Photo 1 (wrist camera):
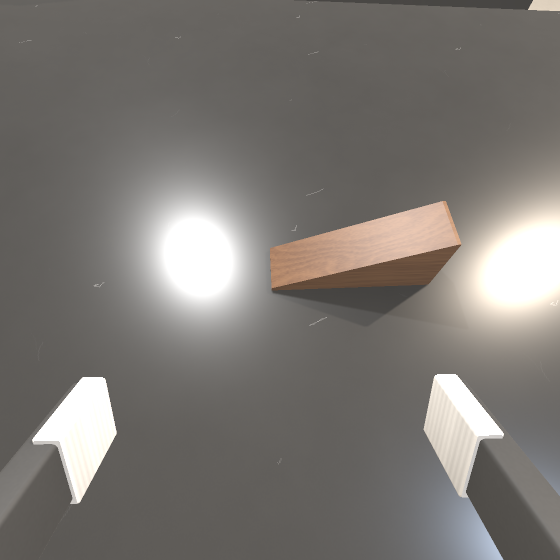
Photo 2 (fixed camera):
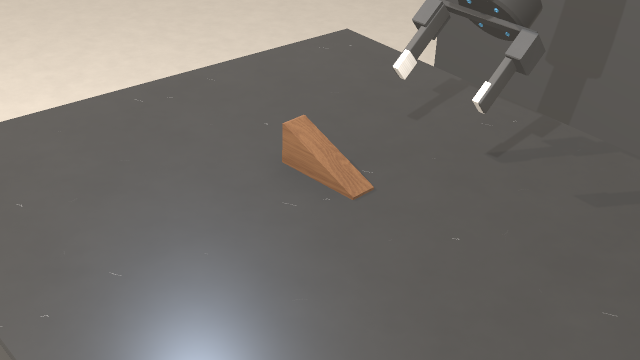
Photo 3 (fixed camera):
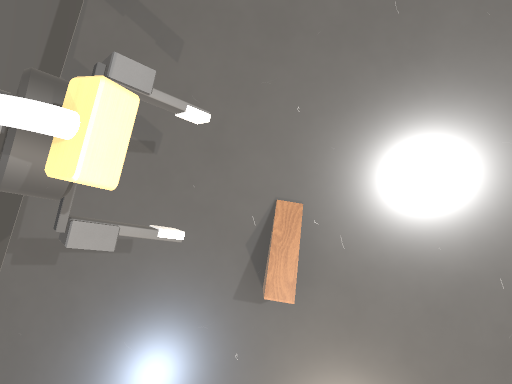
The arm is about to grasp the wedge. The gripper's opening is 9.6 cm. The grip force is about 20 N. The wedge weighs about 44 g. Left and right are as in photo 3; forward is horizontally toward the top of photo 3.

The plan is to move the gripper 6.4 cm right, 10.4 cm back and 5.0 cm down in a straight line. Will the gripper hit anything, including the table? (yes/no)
no
